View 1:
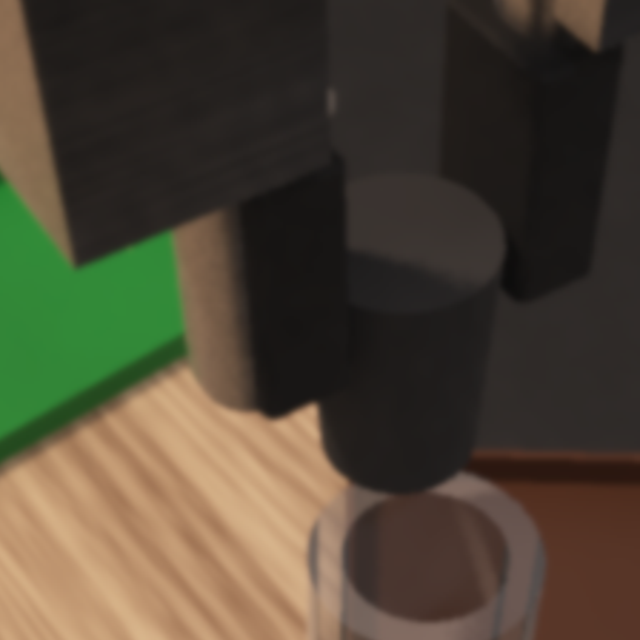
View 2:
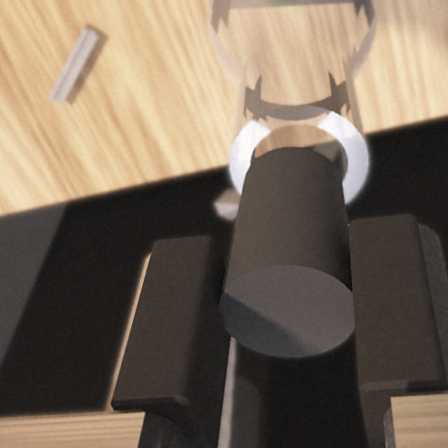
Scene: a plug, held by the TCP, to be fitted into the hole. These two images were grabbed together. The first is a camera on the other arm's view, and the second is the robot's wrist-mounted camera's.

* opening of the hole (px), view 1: (425,555)
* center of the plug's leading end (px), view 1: (397,434)
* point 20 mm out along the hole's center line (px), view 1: (437,410)
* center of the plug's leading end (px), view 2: (292,186)
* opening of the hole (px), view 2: (298,166)
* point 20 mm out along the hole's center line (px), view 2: (302,248)
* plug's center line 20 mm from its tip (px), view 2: (289,290)
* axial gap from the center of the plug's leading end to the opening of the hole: 12 mm
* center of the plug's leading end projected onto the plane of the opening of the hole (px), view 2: (291,140)
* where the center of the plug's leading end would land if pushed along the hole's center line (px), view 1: (393,521)

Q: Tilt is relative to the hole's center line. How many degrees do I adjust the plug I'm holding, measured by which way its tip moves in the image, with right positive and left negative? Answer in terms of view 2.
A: -2°

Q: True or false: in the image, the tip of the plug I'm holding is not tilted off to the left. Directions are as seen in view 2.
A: True

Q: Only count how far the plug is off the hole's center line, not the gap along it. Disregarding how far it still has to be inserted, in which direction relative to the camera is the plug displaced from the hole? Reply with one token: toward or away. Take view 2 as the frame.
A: toward

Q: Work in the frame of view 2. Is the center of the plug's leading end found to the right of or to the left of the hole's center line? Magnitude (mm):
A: left, 1 mm

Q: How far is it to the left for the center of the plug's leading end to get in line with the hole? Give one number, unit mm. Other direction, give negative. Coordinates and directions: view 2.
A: -1

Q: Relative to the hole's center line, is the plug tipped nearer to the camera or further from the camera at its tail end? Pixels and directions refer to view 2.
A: further
